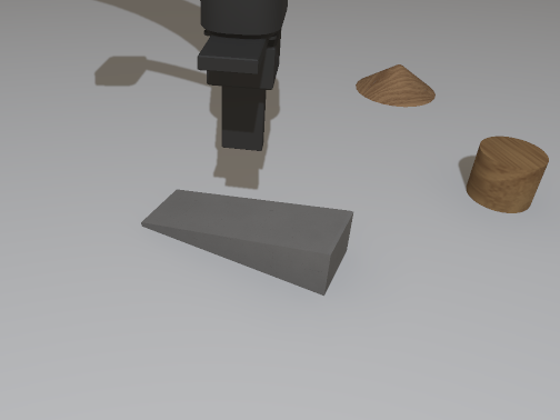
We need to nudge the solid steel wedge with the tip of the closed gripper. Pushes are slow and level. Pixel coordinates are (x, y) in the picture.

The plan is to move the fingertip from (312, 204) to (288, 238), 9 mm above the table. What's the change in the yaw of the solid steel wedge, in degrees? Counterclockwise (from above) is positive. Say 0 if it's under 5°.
-12
